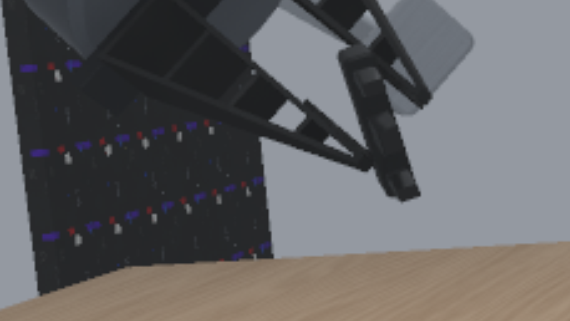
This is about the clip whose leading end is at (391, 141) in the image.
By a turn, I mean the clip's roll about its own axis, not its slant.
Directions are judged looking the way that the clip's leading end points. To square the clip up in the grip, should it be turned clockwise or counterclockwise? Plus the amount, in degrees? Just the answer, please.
30 degrees clockwise
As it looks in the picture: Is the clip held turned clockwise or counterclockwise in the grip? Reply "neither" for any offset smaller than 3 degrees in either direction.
clockwise
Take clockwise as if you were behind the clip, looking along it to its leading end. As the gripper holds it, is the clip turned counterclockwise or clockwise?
counterclockwise
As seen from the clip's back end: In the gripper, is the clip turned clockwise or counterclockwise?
counterclockwise
